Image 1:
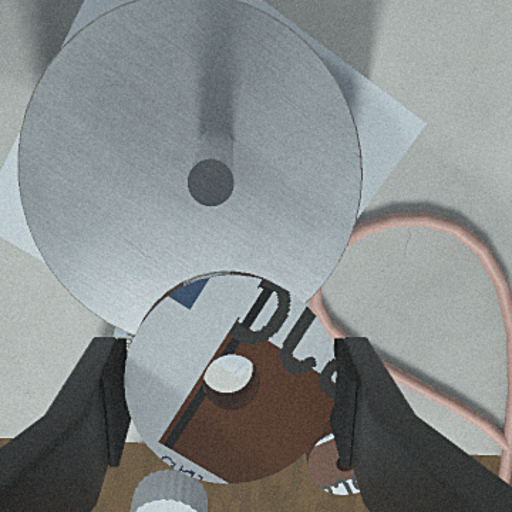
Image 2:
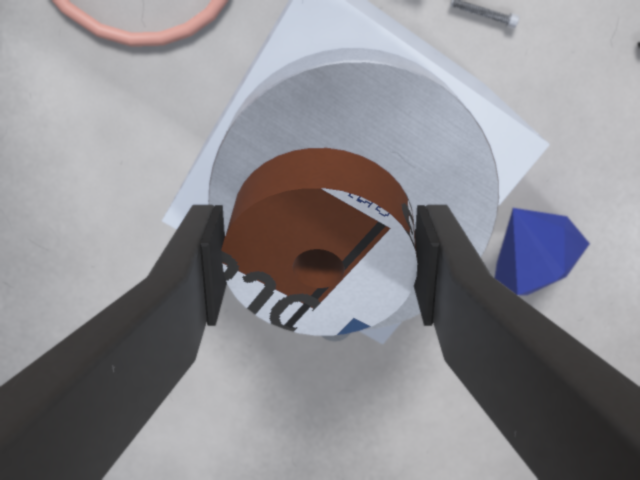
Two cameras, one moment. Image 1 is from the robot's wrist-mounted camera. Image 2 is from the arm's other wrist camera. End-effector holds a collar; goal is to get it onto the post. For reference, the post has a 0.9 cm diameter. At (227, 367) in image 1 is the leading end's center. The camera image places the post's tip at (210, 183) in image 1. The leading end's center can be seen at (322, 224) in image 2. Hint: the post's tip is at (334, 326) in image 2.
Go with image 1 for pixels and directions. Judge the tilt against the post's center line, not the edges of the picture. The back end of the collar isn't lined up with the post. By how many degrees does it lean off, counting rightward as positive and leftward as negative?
+3.0°
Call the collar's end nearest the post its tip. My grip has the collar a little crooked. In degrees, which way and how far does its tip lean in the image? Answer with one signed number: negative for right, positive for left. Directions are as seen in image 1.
3.0°
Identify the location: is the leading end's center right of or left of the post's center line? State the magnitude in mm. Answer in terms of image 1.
right, 4.9 mm
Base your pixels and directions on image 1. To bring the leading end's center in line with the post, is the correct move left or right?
left
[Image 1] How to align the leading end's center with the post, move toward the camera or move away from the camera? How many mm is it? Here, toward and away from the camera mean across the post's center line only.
toward, 33.3 mm
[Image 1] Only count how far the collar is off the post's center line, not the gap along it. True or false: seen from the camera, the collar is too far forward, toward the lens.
False
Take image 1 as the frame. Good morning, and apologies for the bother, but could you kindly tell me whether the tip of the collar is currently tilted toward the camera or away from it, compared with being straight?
Away
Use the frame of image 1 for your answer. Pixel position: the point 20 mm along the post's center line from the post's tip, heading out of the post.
(207, 204)
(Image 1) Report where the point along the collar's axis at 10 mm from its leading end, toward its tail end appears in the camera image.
(230, 378)
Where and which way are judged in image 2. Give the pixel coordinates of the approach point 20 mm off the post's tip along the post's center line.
(336, 375)
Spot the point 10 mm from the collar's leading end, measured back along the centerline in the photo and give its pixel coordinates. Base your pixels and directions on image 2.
(319, 255)
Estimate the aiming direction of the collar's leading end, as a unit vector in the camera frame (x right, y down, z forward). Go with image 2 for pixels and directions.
[0.06, -0.64, 0.77]
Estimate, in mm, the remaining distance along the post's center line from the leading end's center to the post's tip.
12.5 mm
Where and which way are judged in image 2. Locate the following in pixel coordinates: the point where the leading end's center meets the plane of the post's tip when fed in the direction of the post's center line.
(322, 202)
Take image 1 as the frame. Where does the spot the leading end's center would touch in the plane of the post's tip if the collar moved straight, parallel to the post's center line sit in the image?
(227, 343)
